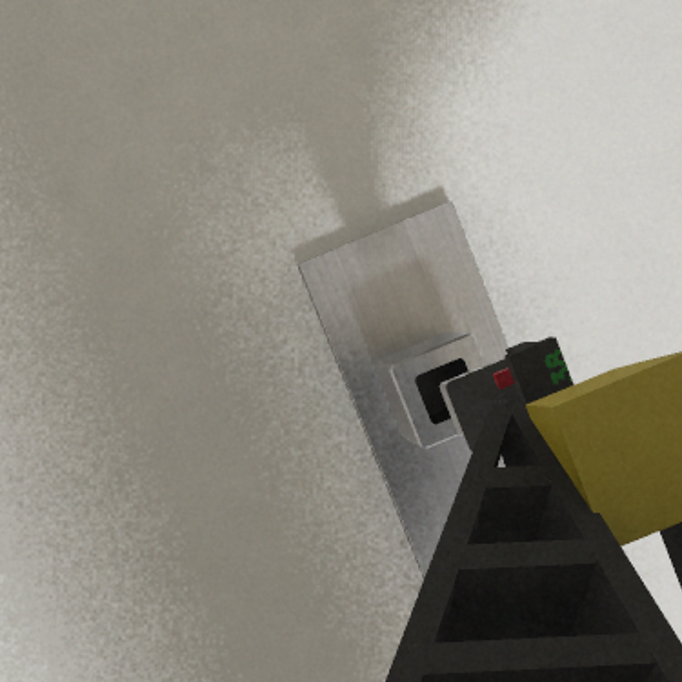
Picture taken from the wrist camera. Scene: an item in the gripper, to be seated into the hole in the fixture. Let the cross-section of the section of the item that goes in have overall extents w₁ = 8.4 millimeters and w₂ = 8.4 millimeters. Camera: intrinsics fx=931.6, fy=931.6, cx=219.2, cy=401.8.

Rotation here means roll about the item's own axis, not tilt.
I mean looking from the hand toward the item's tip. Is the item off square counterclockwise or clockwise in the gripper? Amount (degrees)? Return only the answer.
counterclockwise, 20°
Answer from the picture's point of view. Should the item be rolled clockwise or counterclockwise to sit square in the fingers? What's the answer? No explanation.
clockwise
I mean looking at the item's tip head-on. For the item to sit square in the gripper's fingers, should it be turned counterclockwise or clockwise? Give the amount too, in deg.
counterclockwise, 20°
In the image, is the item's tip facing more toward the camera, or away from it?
away
